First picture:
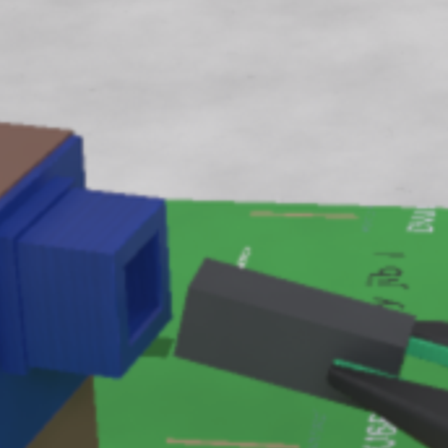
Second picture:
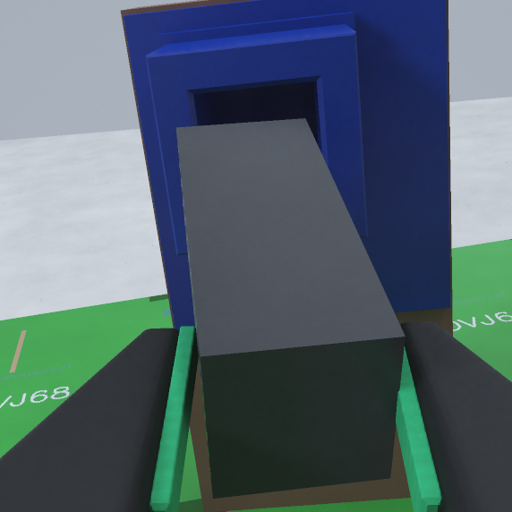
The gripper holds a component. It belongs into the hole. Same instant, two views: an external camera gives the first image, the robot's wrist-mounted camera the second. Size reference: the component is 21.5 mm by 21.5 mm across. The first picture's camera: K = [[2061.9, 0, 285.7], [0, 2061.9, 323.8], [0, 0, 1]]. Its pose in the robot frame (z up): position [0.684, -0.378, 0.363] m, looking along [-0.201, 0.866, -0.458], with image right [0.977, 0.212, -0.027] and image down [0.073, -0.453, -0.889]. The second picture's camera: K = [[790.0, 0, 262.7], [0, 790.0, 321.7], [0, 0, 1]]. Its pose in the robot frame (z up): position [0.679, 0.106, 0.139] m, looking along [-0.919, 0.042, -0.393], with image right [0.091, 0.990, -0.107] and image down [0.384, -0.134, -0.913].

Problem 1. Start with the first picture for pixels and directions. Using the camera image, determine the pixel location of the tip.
(189, 306)
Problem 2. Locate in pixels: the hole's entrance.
(144, 287)
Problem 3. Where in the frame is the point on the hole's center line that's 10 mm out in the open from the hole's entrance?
(177, 292)
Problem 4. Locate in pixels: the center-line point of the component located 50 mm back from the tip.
(363, 355)
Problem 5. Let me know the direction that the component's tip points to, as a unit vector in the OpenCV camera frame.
[-0.96, -0.27, 0.08]
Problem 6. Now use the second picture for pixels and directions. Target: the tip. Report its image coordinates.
(243, 182)
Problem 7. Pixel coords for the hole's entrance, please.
(261, 150)
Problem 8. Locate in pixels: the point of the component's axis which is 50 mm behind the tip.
(288, 361)
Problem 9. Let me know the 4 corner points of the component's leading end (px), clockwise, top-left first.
(176, 127), (305, 118), (304, 231), (186, 241)
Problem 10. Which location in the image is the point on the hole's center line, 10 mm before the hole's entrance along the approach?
(259, 161)
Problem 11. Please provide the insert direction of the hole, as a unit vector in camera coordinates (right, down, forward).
[0.03, -0.40, 0.92]
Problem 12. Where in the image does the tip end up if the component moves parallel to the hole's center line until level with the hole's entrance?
(247, 164)
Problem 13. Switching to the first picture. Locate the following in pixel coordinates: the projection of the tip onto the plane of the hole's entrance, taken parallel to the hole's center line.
(140, 299)
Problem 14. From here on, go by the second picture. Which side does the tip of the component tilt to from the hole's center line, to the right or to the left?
Left
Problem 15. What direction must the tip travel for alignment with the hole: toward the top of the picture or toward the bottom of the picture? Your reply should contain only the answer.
Up
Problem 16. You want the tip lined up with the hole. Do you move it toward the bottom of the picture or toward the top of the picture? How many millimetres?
Up, 2.6 mm
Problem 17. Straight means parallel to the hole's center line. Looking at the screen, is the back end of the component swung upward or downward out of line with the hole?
downward
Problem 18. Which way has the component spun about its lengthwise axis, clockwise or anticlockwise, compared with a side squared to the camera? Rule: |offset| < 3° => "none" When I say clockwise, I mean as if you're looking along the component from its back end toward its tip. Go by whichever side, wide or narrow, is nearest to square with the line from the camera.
Clockwise
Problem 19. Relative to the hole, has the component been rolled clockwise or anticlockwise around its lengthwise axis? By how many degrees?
Clockwise, 4°
